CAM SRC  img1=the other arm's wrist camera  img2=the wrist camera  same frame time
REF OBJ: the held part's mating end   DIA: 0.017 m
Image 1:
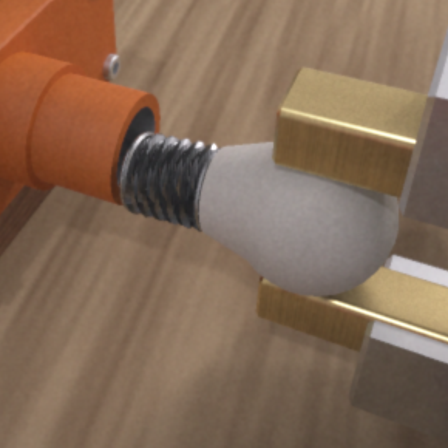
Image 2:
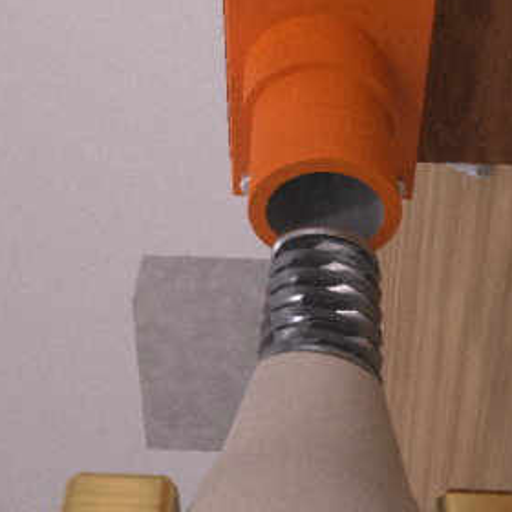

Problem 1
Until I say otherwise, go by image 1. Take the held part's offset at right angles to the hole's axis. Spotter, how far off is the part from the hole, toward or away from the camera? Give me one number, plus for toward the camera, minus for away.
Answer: +3.9 mm
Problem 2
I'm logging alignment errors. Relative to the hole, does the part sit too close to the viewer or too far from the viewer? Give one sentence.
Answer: It sits too close to the viewer.
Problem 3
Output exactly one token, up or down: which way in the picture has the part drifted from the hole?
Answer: down
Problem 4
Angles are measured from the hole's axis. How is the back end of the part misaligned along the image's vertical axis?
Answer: Tilted up
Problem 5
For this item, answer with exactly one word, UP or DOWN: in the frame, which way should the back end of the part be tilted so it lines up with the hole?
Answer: DOWN
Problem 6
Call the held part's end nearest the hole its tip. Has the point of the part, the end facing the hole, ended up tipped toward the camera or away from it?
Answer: Away from it
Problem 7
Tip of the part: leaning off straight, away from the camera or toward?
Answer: Away
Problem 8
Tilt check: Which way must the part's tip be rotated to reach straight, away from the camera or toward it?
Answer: The tip must be rotated 6° toward the camera.
